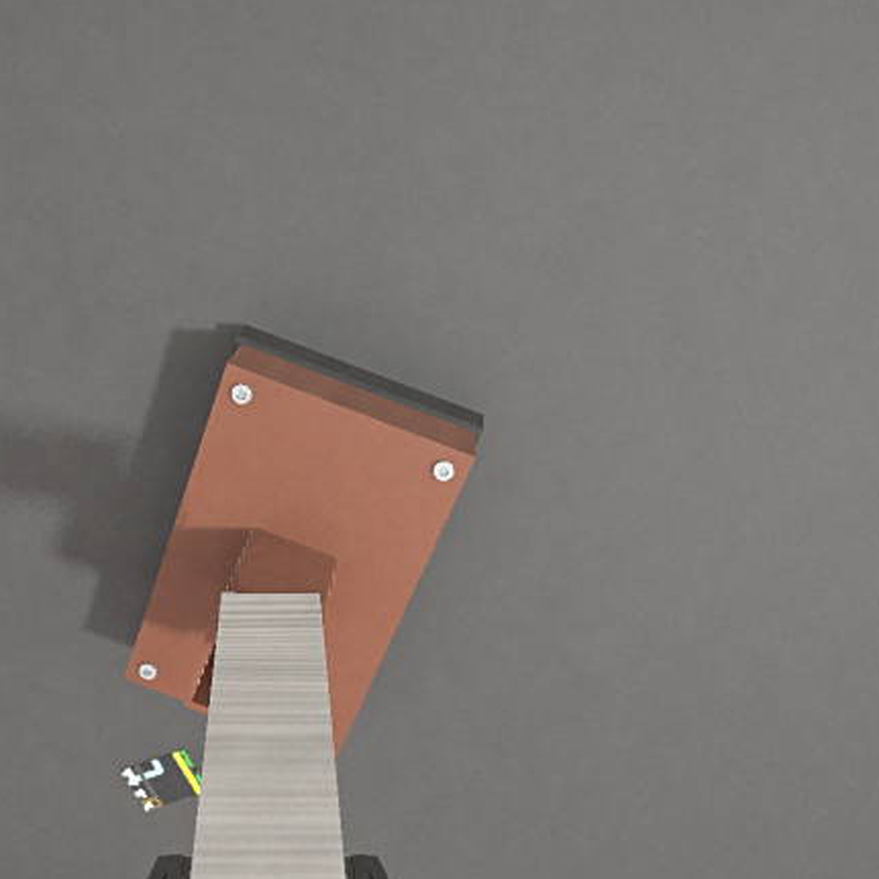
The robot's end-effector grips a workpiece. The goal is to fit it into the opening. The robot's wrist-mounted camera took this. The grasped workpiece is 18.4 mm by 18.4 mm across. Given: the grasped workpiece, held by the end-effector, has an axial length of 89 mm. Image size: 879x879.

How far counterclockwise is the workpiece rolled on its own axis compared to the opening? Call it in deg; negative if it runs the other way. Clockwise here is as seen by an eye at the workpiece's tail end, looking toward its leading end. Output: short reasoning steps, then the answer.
Across its leading end, its midline runs from [222, 635] to [318, 635]
Matched to the opening, that would run from [225, 621] to [316, 649]
So it's rolled about 19° counterclockwise
Answer: 19
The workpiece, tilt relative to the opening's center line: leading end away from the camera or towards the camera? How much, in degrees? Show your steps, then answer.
If it were straight, the workpiece would be seen about 32° from end-on
It's seen about 27° from end-on
Its tail end leans 32 - 27 = 5° towards the camera, so its leading end points away from the camera
Answer: 5° away
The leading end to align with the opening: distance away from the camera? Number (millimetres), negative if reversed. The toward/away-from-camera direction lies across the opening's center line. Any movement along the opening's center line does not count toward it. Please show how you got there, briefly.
Leading end at [270, 635], opening at [246, 683]
Gap along the axis ≈ 11.2 mm
Pushed straight in, it lands at [280, 607]
Its miss has a component of 82.1 px towards the camera
Scale that way ≈ 4.13 px/mm
Offset = 82.1 / 4.13 = 19.9 mm
Answer: 19.9
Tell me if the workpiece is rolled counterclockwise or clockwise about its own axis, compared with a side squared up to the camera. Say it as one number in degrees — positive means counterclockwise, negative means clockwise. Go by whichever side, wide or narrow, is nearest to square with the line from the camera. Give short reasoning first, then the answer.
Across its leading end, its midline runs from [222, 635] to [318, 635]
Square to the camera, that would run from [222, 635] to [318, 636]
So it's rolled about 0°
Answer: 0
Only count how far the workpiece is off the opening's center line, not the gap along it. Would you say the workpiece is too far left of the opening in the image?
No
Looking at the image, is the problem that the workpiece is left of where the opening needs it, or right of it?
It's right of it.
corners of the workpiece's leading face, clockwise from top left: [221, 592], [319, 592], [318, 678], [223, 677]
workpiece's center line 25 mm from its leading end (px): [270, 704]
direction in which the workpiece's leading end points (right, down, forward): [0.01, -0.38, 0.92]
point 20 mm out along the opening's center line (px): [227, 739]
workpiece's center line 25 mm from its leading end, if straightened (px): [246, 709]
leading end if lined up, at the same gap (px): [236, 713]
